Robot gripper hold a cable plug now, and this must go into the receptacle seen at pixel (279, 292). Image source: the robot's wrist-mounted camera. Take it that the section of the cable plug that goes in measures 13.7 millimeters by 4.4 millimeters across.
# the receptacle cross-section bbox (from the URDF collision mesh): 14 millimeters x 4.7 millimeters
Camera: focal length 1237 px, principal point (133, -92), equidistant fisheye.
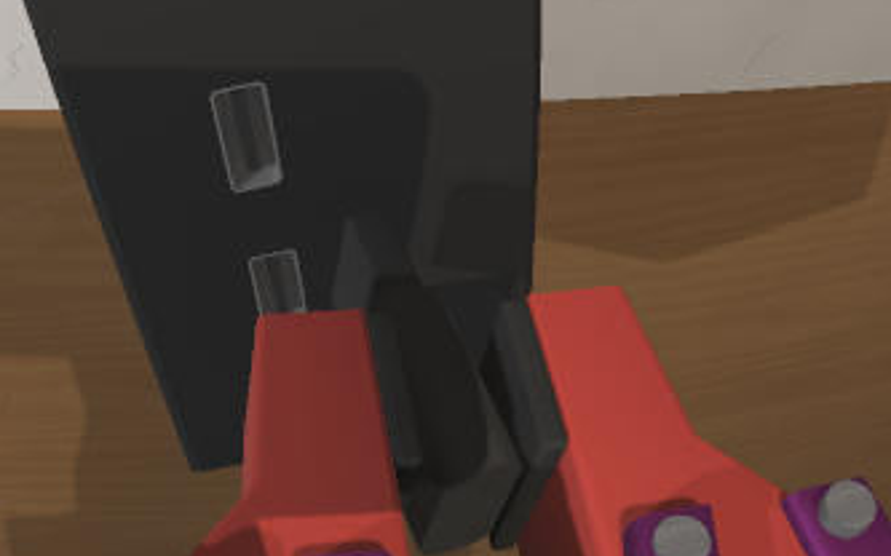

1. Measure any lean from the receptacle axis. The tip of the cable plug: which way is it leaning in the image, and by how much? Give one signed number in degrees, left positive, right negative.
6°
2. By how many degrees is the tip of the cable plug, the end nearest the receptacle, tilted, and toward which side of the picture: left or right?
6° to the left
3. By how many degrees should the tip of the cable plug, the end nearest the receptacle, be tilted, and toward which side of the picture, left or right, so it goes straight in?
6° to the right
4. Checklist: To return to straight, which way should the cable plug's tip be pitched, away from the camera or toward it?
The tip should be pitched 2° away from the camera.
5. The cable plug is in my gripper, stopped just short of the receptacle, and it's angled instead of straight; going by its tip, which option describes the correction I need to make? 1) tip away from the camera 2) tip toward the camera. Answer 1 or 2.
1
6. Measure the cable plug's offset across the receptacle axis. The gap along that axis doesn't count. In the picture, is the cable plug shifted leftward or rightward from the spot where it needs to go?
It's shifted rightward.
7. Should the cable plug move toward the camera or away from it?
away
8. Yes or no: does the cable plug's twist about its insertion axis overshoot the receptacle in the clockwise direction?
Yes
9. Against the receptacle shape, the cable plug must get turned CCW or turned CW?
CCW
